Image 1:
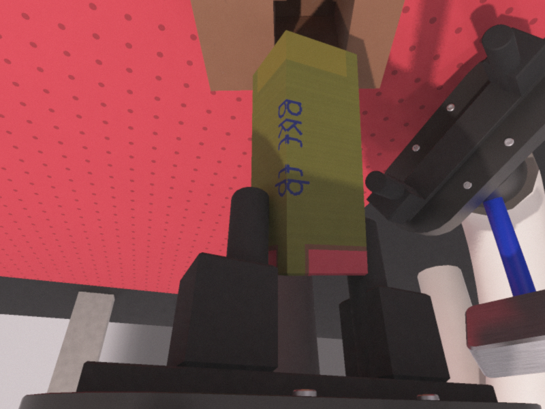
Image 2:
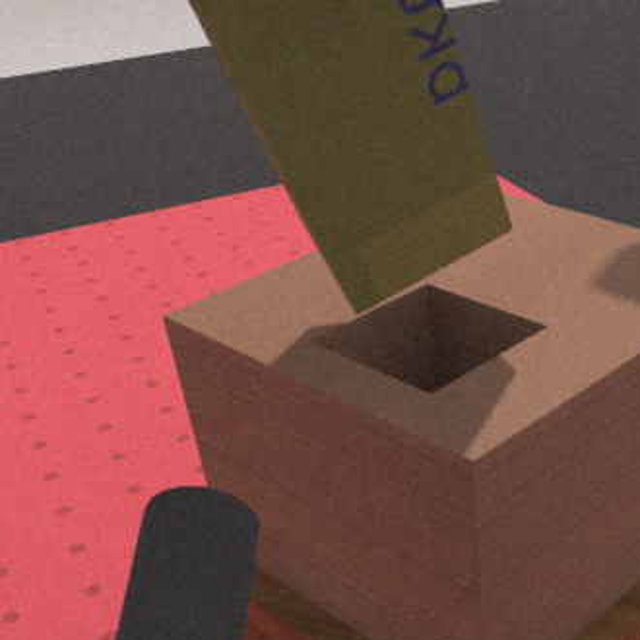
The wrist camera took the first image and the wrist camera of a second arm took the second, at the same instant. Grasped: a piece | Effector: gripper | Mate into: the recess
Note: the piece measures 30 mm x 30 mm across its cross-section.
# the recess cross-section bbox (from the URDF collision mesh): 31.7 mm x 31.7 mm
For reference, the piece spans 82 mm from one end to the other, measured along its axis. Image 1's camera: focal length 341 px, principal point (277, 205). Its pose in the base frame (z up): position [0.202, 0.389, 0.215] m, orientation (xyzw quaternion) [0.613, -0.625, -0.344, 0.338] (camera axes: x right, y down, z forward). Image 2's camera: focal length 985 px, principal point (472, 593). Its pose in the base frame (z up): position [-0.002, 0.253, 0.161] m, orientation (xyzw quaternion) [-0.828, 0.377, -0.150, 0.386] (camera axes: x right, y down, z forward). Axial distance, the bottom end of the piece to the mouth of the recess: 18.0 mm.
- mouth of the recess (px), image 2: (428, 333)
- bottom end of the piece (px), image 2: (405, 231)
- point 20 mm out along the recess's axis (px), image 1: (313, 68)

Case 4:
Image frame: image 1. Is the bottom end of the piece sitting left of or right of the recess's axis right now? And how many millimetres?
left, 4.5 mm

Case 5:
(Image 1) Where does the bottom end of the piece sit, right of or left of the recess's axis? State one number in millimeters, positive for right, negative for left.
-4.5

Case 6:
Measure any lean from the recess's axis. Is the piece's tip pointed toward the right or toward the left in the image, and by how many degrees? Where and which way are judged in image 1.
Toward the right, 3°

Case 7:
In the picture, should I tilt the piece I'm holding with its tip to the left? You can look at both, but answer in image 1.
Yes
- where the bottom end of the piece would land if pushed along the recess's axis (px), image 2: (413, 326)

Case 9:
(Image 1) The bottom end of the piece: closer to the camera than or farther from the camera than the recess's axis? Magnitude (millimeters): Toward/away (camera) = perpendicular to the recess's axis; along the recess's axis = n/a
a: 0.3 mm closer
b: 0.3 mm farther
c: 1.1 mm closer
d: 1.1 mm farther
c

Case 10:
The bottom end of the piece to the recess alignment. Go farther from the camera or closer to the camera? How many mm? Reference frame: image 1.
farther, 1.1 mm
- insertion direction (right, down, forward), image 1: [0.00, -0.84, 0.53]

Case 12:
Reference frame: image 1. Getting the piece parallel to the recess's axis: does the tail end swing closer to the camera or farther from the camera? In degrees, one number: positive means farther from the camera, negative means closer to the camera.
-21

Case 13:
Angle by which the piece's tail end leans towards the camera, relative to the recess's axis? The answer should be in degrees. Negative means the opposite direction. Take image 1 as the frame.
-21
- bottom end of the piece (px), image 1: (302, 63)
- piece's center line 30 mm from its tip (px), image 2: (338, 71)
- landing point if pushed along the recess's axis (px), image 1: (300, 37)
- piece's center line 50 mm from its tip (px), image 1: (304, 186)

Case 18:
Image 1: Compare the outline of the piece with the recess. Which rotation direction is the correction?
Counterclockwise

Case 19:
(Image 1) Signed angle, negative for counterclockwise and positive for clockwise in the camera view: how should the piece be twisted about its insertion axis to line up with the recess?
-27°
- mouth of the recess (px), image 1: (311, 38)
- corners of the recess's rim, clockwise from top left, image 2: (308, 341), (427, 283), (548, 326), (430, 394)
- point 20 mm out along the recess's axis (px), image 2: (420, 226)

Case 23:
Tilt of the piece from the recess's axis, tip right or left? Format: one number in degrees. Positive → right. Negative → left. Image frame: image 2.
16

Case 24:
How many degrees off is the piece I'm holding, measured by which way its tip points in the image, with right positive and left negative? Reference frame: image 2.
16°
